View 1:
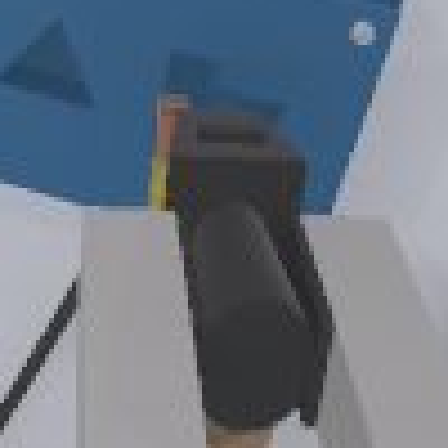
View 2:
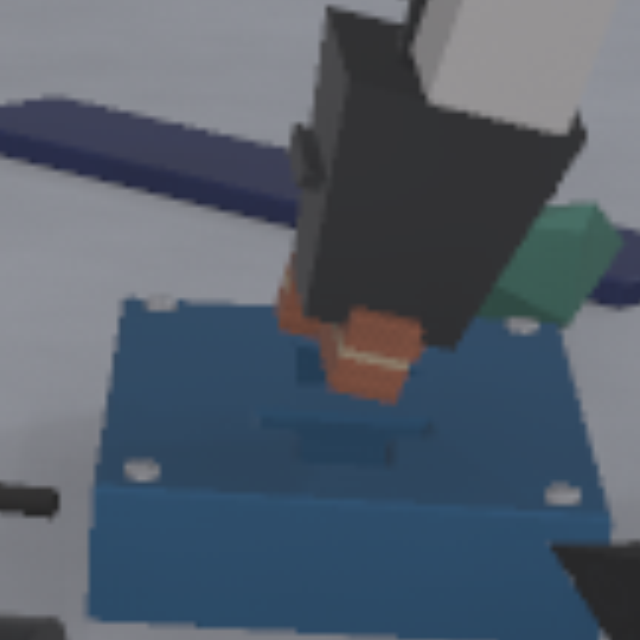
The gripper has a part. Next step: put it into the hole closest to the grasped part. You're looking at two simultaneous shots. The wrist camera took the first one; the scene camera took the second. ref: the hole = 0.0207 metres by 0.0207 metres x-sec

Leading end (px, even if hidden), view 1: (205,142)
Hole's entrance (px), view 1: (218,117)
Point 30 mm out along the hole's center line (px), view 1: (191,215)
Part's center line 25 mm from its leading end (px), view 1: (219,204)
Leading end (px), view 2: (352,361)
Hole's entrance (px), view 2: (343,438)
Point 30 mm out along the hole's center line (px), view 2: (362,195)
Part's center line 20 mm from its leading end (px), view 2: (404,216)
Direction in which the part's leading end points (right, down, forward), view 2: [-0.28, 0.77, 0.58]
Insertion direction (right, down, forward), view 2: [-0.05, 0.90, 0.42]
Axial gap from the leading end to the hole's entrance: 9.4 mm
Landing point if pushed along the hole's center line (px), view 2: (346,436)
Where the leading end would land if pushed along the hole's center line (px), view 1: (213,114)
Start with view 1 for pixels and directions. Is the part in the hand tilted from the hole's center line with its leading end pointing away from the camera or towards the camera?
Away
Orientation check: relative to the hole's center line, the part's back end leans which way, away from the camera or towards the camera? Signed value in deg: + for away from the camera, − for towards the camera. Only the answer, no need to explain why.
-14
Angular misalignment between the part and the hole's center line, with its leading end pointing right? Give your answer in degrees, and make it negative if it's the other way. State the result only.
-11
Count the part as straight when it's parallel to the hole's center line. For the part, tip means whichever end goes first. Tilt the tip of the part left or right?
Right
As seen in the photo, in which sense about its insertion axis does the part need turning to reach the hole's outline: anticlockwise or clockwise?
clockwise
